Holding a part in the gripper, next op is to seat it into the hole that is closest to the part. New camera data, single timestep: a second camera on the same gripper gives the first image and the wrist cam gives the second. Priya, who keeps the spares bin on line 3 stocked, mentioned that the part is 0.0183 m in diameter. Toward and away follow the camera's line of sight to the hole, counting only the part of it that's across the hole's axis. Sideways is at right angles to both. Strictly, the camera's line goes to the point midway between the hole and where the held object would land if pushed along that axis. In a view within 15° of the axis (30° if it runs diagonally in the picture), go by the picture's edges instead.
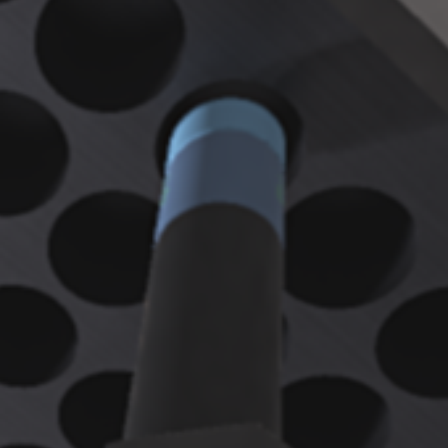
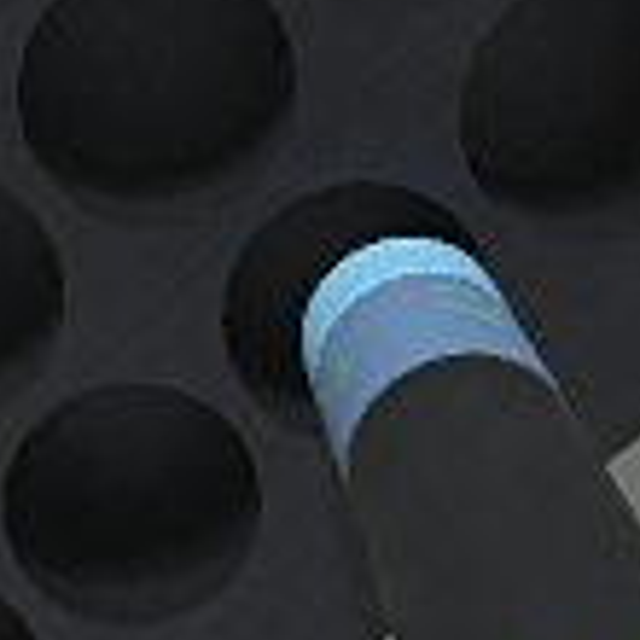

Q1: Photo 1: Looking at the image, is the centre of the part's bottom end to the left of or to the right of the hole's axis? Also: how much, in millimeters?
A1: 0.4 mm left

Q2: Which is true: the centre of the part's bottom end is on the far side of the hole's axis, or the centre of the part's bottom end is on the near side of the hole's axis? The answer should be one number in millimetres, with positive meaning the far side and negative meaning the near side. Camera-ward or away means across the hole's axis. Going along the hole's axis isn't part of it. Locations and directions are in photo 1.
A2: -3.2

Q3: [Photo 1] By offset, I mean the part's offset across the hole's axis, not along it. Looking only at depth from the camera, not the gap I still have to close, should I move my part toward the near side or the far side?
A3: Toward the far side.
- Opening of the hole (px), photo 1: [229, 149]
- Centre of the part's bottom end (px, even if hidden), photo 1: [226, 148]
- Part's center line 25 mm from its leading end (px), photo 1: [220, 222]
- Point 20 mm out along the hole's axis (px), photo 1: [224, 205]
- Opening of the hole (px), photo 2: [357, 314]
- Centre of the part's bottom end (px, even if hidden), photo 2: [401, 333]
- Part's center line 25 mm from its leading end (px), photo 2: [443, 422]
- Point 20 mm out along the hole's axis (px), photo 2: [384, 381]
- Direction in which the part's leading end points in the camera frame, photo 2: [0.03, -0.42, 0.91]
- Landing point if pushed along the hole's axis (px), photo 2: [392, 313]
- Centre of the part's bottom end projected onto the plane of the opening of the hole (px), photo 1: [228, 131]
